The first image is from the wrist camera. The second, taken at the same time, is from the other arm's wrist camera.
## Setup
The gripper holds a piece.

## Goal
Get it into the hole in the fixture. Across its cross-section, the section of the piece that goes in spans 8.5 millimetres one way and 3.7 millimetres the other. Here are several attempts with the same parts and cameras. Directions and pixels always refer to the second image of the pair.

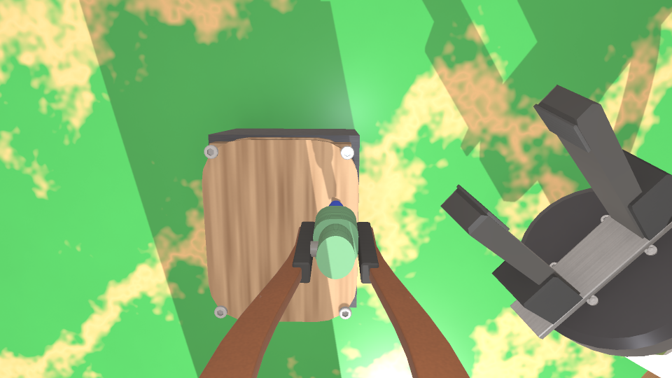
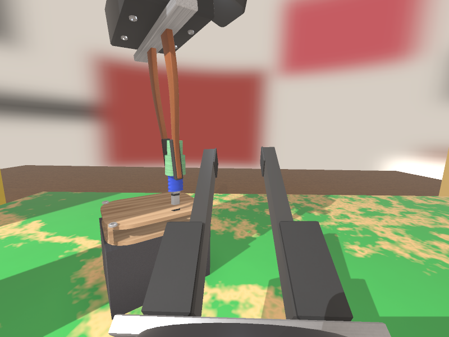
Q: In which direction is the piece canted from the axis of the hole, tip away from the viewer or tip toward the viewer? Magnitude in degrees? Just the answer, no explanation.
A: 0°
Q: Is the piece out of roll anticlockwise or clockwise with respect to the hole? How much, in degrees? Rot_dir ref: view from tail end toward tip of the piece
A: 0°
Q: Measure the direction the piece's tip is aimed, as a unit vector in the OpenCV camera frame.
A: [-0.02, 0.99, 0.17]

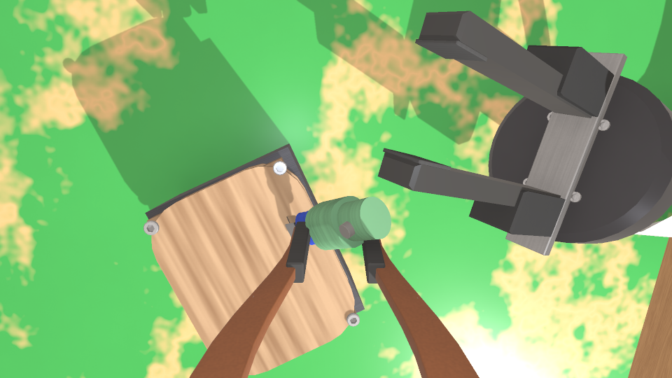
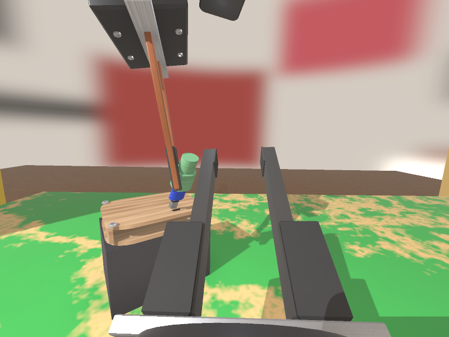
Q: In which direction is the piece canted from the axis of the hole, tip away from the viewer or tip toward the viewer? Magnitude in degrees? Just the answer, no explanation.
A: away, 29°
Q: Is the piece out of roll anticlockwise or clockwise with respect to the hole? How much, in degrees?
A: anticlockwise, 1°
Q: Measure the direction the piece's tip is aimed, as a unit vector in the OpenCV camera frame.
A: [-0.37, 0.77, 0.53]
